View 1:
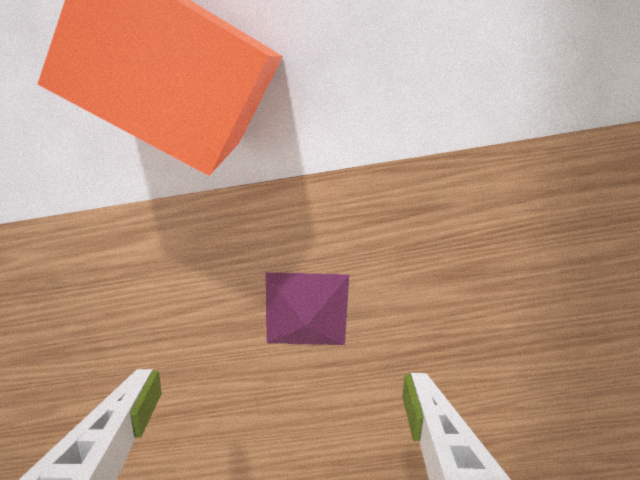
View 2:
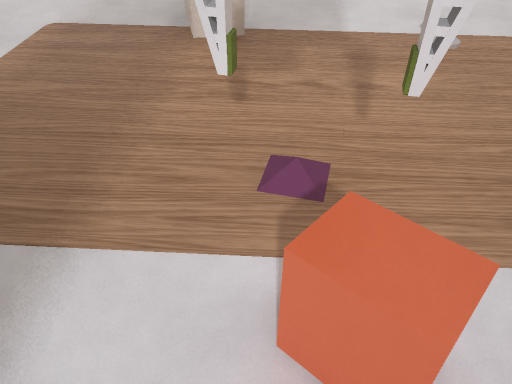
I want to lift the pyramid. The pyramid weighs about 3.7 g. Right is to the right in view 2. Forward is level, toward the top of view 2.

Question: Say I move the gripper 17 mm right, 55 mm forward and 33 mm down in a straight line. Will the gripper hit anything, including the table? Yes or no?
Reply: No
